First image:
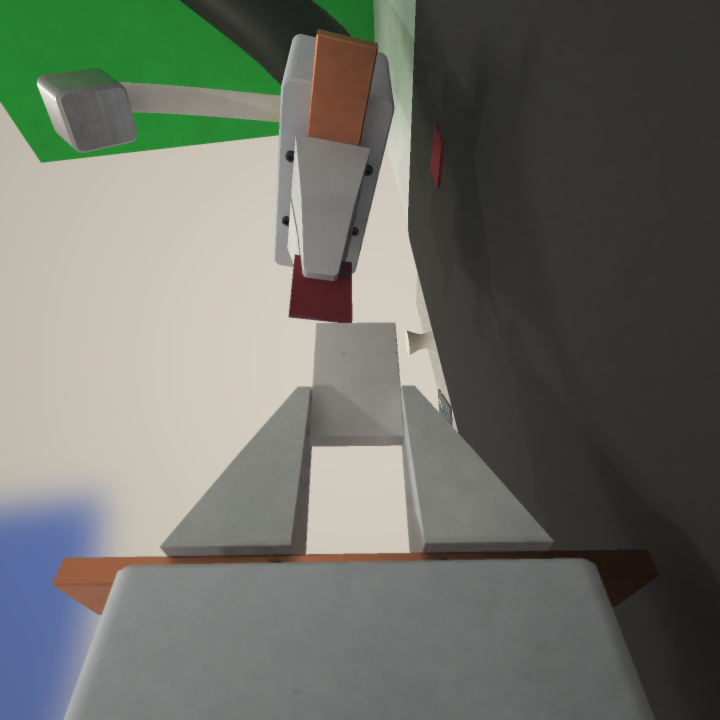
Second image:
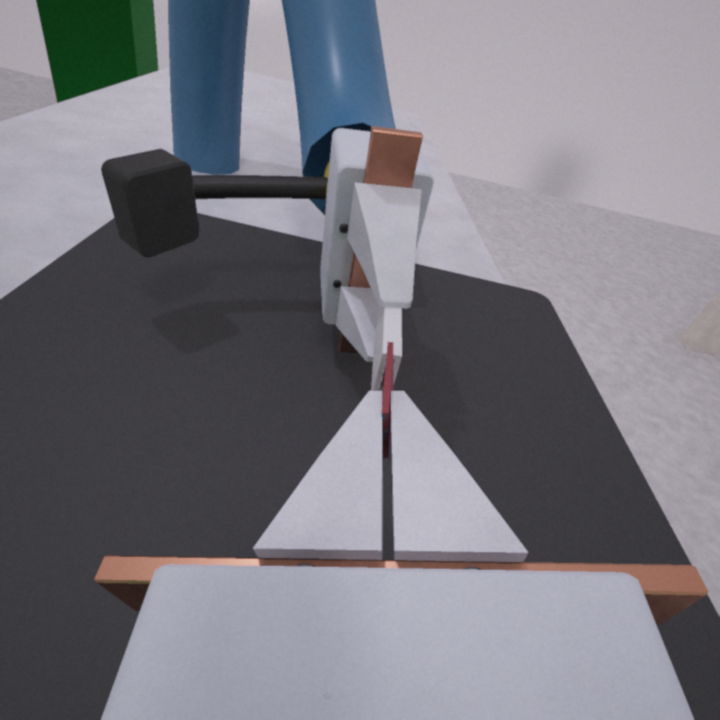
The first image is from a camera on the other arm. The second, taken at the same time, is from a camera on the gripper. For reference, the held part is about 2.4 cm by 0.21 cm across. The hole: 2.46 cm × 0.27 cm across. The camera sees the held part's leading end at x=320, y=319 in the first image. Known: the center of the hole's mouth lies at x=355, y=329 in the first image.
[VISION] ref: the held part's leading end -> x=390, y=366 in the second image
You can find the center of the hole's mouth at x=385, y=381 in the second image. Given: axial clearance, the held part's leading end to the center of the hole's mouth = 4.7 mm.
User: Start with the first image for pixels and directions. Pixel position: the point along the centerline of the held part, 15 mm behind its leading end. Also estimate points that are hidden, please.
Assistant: x=321, y=290
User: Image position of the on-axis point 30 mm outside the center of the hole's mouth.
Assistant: x=355, y=273
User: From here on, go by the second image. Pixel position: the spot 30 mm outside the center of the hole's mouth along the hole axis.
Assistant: x=382, y=444
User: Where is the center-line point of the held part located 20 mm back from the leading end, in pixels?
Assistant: x=387, y=407
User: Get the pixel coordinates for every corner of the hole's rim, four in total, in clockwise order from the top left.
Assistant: x=387, y=358, x=394, y=359, x=383, y=401, x=376, y=400
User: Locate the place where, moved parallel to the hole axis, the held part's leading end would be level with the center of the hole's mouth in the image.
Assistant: x=390, y=357
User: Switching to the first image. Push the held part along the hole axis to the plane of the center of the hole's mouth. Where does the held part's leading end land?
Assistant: x=320, y=329
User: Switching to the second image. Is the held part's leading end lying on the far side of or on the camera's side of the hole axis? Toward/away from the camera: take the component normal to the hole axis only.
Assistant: camera's side
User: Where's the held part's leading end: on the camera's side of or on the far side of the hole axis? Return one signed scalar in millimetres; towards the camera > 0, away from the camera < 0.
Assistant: 13.1
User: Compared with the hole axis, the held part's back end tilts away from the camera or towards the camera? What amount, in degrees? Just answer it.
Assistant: 0°
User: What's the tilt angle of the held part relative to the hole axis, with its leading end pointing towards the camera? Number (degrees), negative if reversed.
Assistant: 0
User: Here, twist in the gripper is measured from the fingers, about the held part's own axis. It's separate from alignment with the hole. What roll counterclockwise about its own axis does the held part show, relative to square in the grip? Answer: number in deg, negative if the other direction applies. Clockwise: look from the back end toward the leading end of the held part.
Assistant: 0
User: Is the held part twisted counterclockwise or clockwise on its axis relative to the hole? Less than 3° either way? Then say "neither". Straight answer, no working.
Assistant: counterclockwise
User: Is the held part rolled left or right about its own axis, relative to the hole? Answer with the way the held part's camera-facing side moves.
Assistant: left
